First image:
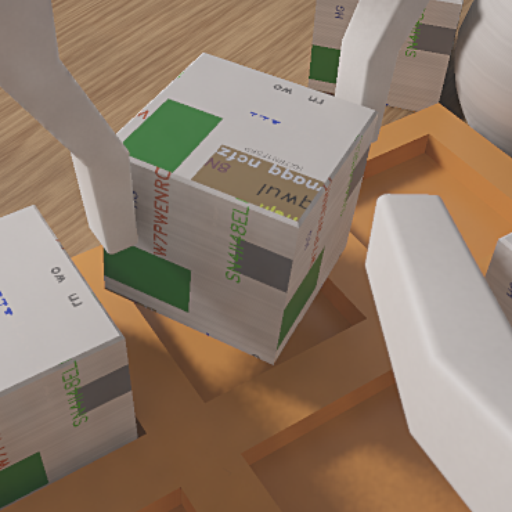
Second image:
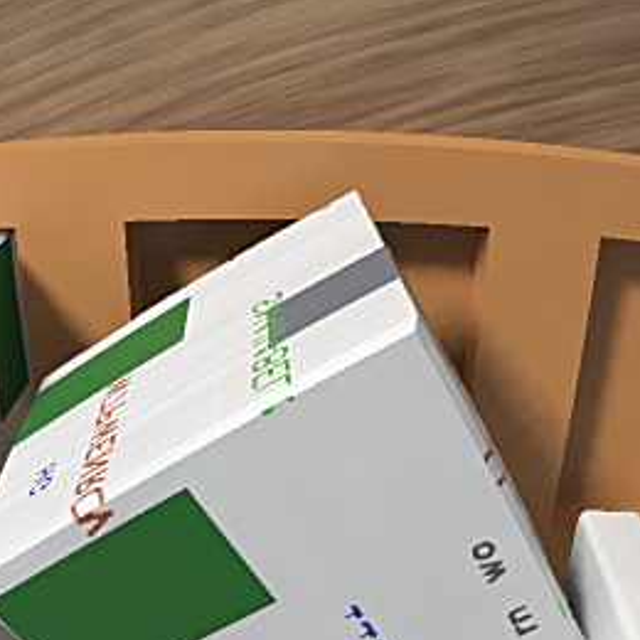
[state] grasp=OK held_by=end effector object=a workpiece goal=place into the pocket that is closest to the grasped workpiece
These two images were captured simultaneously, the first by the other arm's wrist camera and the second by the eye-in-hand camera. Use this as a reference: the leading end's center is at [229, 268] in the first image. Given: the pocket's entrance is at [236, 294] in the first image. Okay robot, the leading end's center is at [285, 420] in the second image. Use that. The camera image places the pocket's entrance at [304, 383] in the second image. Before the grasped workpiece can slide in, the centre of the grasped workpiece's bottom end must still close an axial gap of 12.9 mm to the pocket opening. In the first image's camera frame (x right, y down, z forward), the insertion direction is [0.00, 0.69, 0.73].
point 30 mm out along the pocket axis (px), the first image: [238, 223]
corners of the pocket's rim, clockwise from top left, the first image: [111, 272], [261, 206], [367, 318], [204, 403]
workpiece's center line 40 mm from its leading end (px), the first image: [242, 158]
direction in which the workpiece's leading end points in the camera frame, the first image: [-0.06, 0.72, 0.70]
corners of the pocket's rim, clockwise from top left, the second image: [124, 221], [489, 227], [455, 526], [150, 521]
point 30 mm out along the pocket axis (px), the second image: [299, 480]
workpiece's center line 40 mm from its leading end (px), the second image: [300, 585]
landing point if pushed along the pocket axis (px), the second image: [288, 383]
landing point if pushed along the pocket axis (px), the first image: [229, 298]

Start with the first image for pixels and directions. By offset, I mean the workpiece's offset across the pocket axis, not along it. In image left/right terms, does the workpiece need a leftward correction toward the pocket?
No

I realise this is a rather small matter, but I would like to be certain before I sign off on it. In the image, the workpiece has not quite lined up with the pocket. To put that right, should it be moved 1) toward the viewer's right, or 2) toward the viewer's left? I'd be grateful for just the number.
1

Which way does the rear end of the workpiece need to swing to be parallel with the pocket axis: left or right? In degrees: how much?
left, 4°

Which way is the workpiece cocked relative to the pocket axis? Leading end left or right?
left

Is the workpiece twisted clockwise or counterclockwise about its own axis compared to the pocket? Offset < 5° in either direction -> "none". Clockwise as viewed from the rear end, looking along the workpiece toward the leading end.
counterclockwise

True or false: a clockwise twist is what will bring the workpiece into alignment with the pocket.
True

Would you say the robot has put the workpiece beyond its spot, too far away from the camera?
No

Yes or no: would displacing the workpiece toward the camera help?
No

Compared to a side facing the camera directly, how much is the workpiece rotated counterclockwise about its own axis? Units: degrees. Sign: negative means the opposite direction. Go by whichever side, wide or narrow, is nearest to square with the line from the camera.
-22

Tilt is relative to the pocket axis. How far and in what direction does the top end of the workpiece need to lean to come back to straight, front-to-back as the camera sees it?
3° toward the camera

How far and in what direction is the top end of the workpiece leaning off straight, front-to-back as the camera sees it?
3° away from the camera

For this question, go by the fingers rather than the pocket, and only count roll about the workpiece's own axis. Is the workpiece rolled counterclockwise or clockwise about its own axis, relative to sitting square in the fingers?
counterclockwise

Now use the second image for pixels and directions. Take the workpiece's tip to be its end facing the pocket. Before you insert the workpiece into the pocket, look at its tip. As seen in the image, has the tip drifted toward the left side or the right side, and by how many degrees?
The left side, 4 degrees

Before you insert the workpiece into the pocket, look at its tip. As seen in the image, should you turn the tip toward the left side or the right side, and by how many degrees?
The right side, 4 degrees
